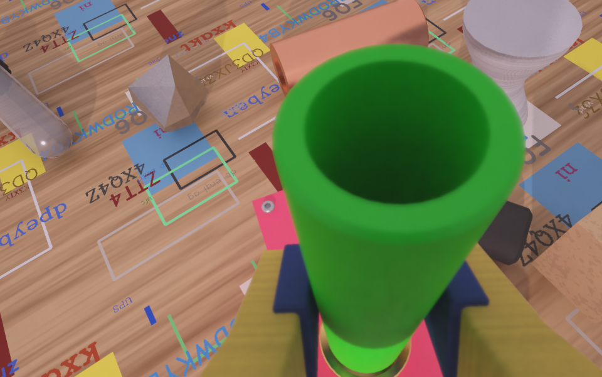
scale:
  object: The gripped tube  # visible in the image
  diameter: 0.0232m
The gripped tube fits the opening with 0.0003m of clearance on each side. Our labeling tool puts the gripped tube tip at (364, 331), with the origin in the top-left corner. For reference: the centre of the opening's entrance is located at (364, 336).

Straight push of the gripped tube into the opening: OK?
Yes. It's lined up and straight, so push it straight in.

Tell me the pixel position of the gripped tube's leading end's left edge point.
(326, 332)

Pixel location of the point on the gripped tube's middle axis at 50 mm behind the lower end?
(371, 282)

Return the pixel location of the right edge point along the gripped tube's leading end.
(403, 330)

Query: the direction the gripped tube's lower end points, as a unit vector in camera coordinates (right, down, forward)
[0.11, 0.50, 0.86]

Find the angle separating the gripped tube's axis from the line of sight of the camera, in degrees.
11 deg

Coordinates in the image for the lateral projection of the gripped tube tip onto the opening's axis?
(365, 331)

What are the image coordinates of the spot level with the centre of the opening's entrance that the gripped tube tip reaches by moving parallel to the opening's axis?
(363, 336)

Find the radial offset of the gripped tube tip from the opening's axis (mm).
0 mm
